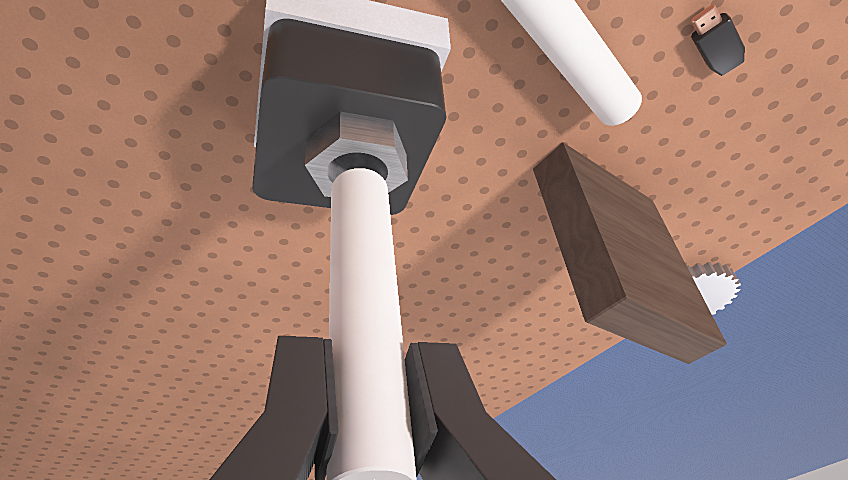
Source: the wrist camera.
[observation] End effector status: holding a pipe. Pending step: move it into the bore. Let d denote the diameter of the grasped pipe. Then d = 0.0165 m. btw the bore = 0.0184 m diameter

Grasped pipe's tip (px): [359, 191]
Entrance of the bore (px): [357, 172]
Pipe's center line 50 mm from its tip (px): [365, 325]
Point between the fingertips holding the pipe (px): [363, 367]
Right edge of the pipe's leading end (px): [387, 190]
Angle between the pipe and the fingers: 7 degrees
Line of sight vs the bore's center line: 50 degrees
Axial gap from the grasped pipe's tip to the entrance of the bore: 0.76 cm
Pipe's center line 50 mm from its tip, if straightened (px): [360, 351]
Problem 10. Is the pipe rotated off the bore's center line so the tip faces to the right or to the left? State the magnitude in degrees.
Left, 1 degree
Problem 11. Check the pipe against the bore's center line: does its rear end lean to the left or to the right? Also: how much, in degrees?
Right, 1 degree
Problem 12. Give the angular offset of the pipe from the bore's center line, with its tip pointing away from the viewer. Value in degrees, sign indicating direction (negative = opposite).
14
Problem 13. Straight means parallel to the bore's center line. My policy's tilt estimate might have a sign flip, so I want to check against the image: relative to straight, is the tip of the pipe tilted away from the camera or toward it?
The tip is tilted away from the camera.
